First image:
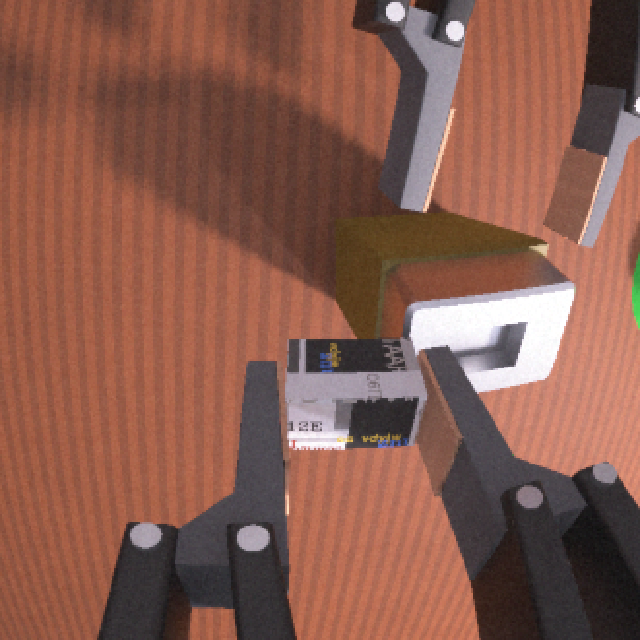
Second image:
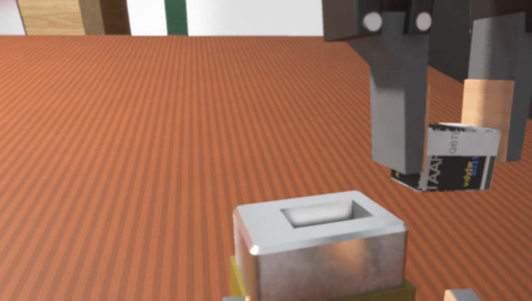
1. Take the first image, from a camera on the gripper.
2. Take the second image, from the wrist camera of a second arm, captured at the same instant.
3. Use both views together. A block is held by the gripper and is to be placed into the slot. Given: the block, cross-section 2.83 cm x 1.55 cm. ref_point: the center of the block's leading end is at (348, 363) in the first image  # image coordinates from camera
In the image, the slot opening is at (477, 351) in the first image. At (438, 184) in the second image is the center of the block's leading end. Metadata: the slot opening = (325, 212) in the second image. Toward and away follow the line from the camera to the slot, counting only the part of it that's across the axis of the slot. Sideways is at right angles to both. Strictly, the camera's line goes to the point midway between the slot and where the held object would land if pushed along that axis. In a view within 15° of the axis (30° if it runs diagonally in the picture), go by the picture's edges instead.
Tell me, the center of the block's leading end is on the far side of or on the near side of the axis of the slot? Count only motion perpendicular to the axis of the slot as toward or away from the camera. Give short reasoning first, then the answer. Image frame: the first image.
The first image: leading end at (348, 363), slot at (477, 351)
The second image: leading end at (438, 184), slot at (325, 212)
Let g be the gap along the axis, d the offset away from the first image's camera, and s the offset to the right in the first image
s ≈ -31.0 mm
In the first image it looks -13.8 mm out along the axis: 0.72 g + 0.68 d + 0.1 s = -13.8
In the second image it looks 38.7 mm across the axis (right is positive): -0.76 d - 0.65 s = 38.7
Solving: g = 8.2 mm, d = -24.4 mm
Answer: near side
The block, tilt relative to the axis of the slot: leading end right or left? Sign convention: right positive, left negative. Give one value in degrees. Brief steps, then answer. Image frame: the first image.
Leading end at (348, 363)
20 mm back along its center line: (353, 424)
If it were straight, that would be at (363, 423)
The difference has a component of 9.5 px left
At about 4.86 px/mm, that's 9.5 / 4.86 = 2.0 mm
Its rear end leans asin(2.0 / 20) = 6° that way, so its leading end points right
Answer: +6
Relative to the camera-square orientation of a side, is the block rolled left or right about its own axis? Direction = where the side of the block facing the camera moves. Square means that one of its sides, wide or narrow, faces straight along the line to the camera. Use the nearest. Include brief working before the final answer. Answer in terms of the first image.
Across its leading end, its midline runs from (291, 362) to (403, 361)
Square to the camera, that would run from (292, 368) to (404, 355)
So it's rolled about 8° right
Answer: right
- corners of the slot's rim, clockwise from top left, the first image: (433, 334), (528, 320), (515, 365), (424, 380)
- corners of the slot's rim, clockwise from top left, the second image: (279, 209), (352, 199), (374, 216), (293, 228)
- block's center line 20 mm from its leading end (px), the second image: (448, 128)
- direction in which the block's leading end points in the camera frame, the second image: [-0.07, 0.98, 0.21]
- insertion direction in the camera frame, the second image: [0.03, 0.97, 0.24]
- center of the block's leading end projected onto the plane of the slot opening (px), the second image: (436, 207)
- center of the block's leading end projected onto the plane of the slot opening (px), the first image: (342, 342)
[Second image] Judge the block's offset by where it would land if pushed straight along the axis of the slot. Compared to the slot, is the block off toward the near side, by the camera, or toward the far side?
Toward the far side, 13.7 mm.
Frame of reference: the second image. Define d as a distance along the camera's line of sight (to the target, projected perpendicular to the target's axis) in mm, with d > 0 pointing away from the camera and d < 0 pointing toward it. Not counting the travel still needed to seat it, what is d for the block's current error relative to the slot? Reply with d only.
13.7
